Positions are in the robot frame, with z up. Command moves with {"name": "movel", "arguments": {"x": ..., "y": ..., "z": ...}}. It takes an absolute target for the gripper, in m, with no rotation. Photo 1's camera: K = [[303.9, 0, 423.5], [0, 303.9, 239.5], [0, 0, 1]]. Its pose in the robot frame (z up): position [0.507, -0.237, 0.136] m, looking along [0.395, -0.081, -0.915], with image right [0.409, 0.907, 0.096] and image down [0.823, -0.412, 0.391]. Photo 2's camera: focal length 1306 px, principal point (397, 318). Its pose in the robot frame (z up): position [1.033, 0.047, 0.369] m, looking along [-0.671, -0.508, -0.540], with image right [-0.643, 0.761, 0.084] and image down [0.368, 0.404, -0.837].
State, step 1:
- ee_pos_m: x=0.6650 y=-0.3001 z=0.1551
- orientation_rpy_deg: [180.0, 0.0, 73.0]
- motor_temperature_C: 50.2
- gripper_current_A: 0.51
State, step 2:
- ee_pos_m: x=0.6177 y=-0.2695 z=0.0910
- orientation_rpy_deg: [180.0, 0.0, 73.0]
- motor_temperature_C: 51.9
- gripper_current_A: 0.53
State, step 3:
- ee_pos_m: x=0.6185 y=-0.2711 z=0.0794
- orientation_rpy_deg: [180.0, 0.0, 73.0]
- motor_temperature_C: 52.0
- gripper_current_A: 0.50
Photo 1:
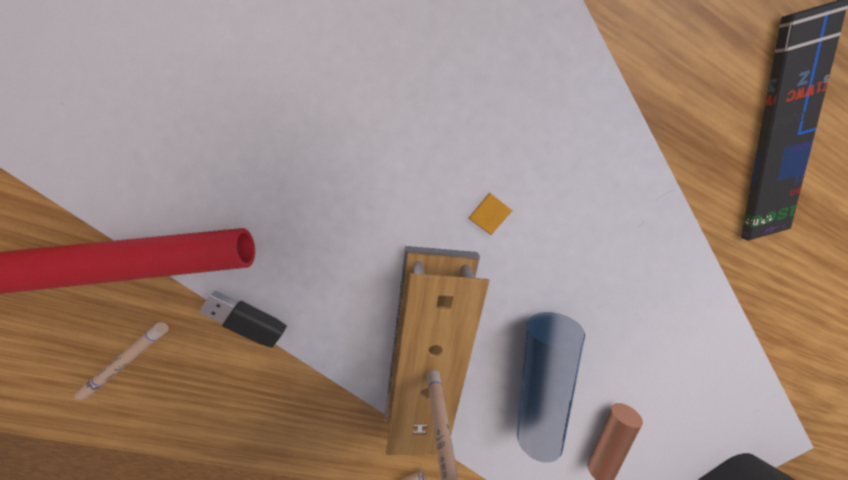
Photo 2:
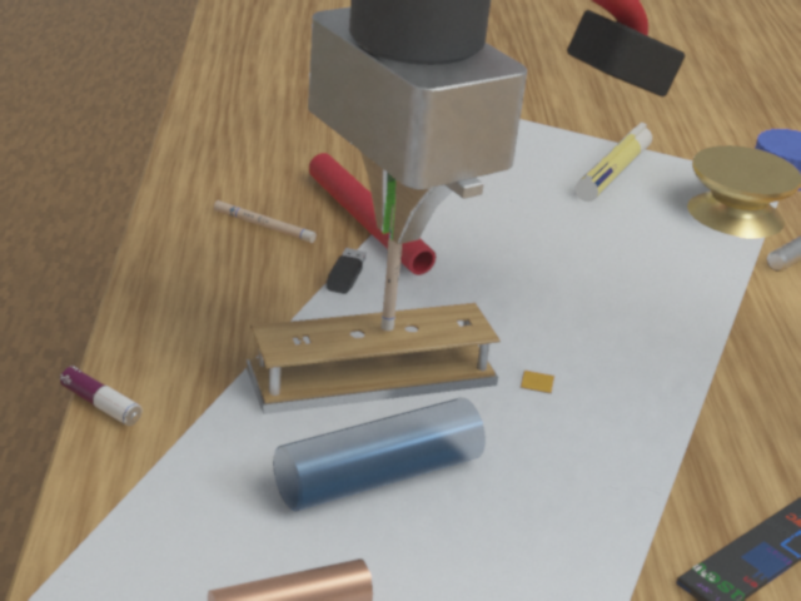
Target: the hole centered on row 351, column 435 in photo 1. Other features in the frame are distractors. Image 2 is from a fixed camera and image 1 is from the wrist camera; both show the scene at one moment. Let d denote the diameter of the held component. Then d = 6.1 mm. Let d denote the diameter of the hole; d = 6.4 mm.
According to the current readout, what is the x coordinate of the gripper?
0.6185

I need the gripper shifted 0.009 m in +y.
{"name": "movel", "arguments": {"x": 0.6185, "y": -0.2621, "z": 0.0794}}

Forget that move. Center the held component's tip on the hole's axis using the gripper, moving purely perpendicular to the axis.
{"name": "movel", "arguments": {"x": 0.6074, "y": -0.2650, "z": 0.0794}}

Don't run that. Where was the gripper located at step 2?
x=0.6177 y=-0.2695 z=0.0910
